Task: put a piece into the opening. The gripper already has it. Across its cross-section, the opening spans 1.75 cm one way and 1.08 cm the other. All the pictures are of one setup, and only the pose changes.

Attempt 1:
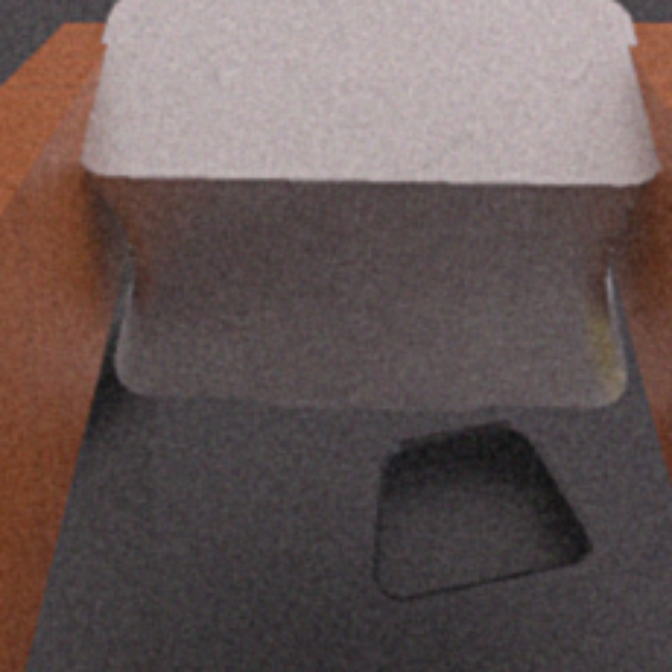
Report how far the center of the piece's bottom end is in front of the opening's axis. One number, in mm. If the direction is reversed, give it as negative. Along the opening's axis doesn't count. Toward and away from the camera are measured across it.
2.1
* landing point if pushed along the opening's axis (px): (367, 515)

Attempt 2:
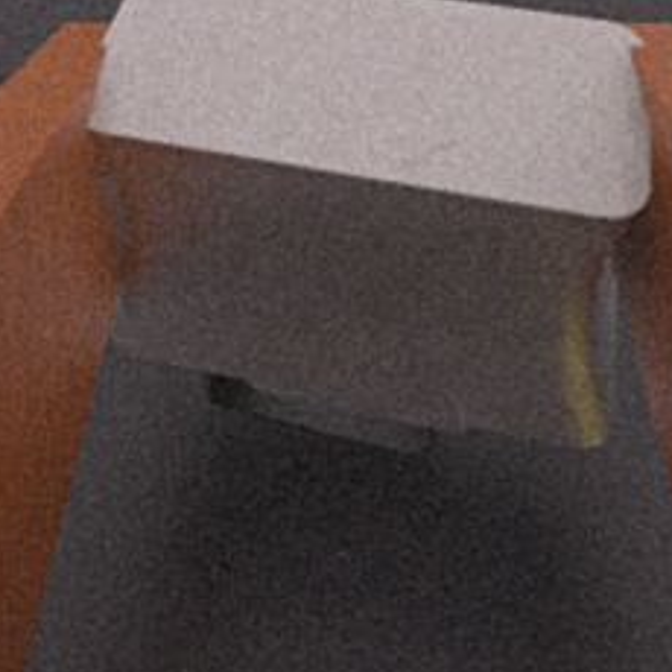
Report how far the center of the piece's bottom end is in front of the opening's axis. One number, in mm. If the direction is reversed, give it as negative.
4.1
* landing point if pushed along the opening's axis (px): (367, 408)

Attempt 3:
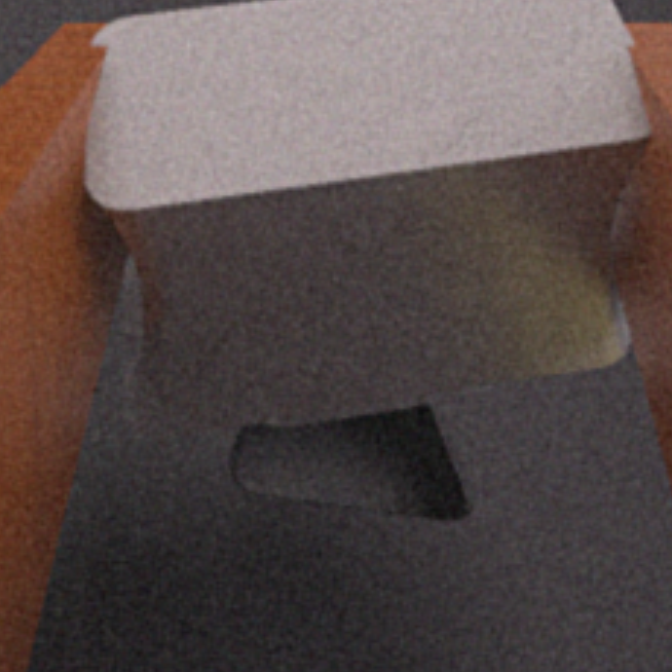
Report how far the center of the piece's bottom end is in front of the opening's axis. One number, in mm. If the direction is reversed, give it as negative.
1.7
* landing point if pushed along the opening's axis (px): (338, 447)

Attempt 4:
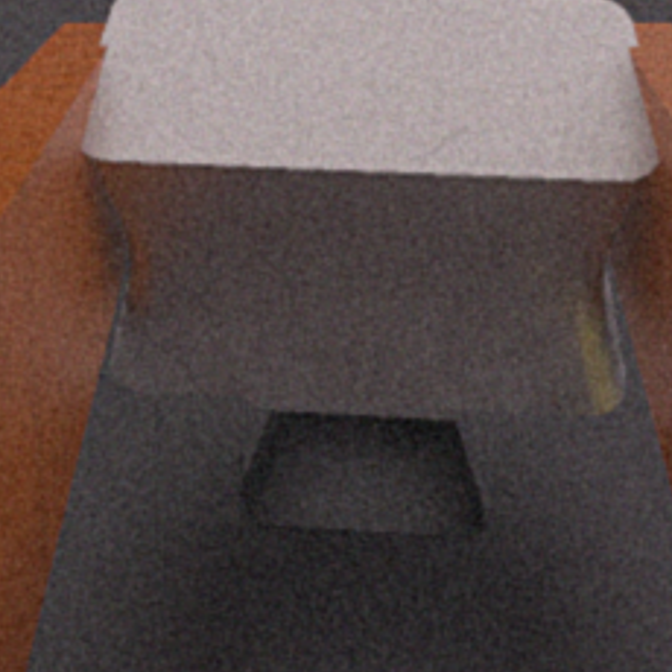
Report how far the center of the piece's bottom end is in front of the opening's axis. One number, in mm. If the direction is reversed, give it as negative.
-0.5
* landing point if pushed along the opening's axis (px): (368, 442)

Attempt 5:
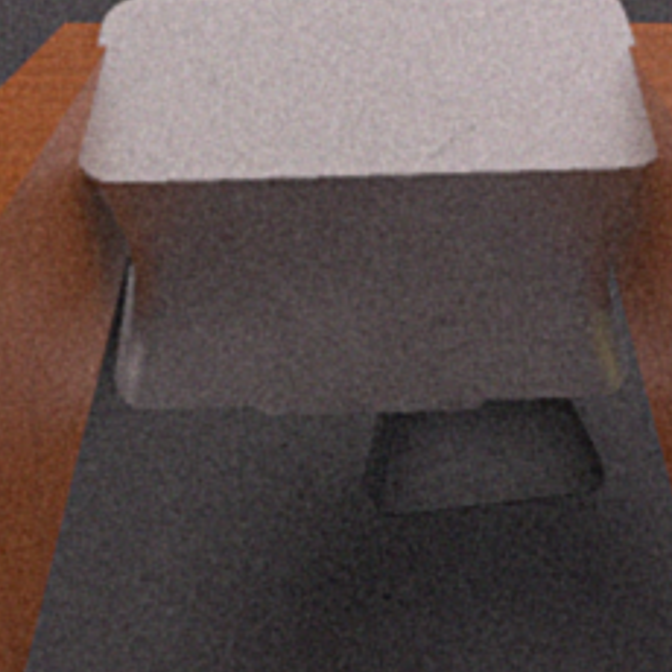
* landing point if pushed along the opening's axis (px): (393, 439)

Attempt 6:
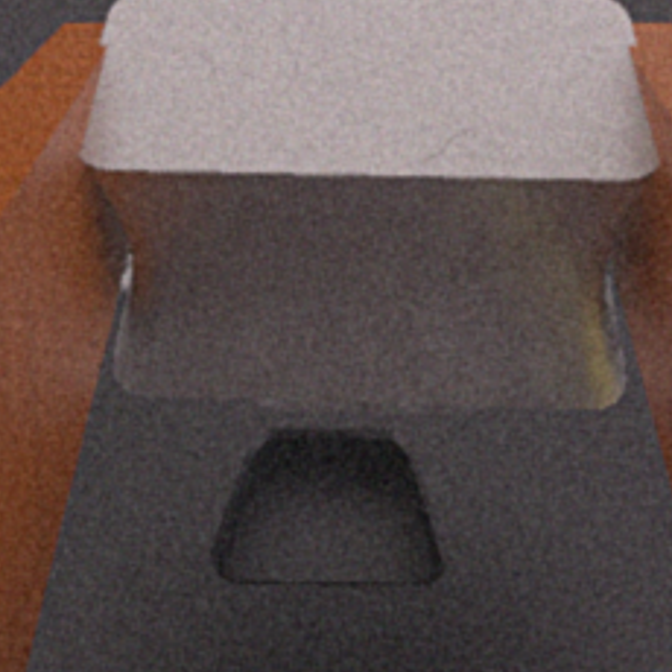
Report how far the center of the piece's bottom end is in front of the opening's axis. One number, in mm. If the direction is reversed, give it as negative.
0.7
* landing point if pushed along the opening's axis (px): (369, 510)

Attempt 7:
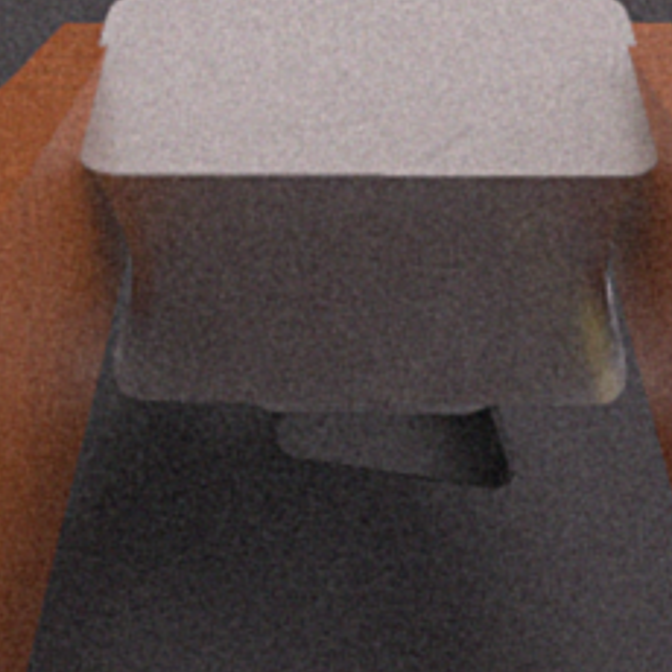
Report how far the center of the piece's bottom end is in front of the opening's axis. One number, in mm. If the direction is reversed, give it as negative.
2.3
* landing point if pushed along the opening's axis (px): (350, 406)

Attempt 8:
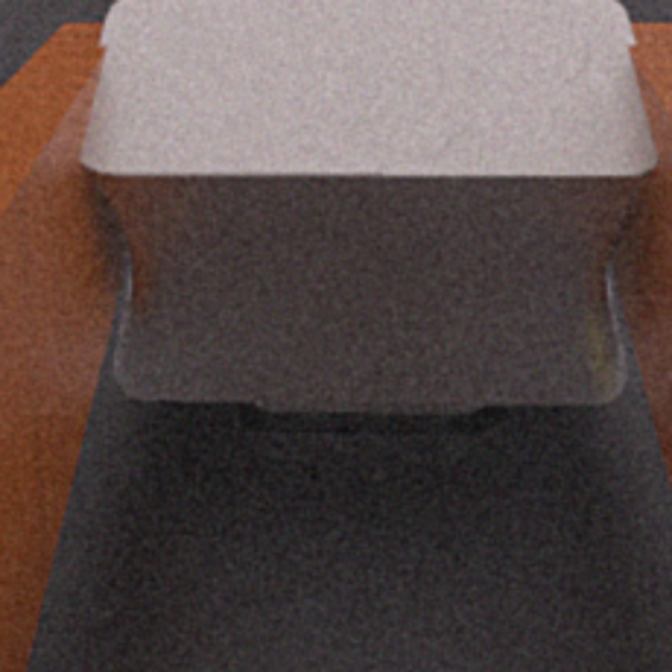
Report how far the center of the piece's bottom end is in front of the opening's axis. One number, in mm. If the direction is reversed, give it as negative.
0.0
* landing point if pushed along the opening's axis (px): (368, 349)
